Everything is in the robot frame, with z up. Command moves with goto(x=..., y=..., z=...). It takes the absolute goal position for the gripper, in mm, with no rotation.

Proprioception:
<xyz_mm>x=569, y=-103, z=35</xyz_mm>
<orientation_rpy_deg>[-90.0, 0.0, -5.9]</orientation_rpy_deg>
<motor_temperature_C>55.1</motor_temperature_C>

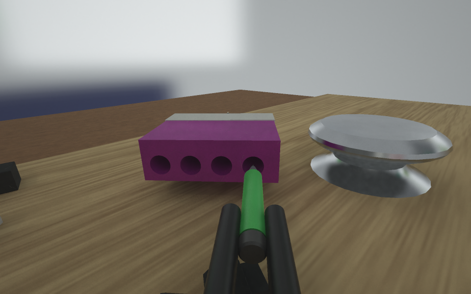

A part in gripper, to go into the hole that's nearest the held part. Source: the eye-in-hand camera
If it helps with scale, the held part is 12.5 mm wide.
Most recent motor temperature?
55.1 C
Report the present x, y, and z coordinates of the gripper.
x=569, y=-103, z=35
